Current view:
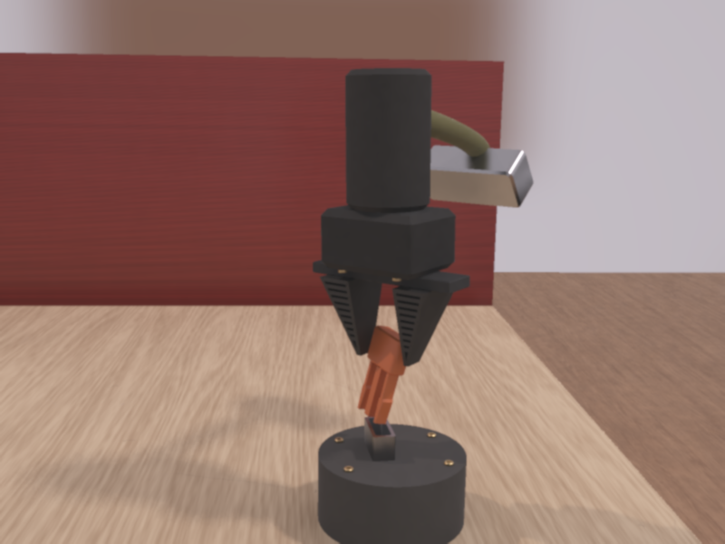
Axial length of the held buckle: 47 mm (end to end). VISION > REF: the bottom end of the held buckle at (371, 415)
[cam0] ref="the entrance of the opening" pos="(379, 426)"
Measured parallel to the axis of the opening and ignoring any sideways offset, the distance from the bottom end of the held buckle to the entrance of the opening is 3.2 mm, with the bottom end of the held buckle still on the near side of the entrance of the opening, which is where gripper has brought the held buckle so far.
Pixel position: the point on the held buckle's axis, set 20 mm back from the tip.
(380, 381)
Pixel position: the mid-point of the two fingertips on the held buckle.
(387, 358)
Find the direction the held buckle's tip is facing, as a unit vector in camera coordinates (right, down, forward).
[-0.25, 0.95, 0.16]
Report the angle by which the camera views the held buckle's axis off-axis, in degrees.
71
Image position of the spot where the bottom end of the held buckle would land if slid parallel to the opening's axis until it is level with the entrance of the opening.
(371, 421)
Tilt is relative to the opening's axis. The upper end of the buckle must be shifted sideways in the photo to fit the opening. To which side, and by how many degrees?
Left, 14°
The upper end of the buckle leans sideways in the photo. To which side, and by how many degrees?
Right, 14°
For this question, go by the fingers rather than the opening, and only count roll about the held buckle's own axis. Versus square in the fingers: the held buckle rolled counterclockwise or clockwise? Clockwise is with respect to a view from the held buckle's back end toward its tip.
clockwise
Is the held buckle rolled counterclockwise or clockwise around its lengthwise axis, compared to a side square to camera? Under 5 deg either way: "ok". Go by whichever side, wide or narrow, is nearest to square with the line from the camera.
counterclockwise
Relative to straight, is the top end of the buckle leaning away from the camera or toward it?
It leans 3 degrees away from the camera.
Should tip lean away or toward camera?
away
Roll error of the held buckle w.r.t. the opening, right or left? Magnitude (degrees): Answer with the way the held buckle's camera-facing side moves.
20 deg right
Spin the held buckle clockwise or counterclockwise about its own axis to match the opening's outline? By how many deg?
20 deg clockwise
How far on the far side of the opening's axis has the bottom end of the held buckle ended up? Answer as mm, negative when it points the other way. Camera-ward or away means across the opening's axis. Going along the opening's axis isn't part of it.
7
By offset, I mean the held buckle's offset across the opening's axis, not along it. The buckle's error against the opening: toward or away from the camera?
Away
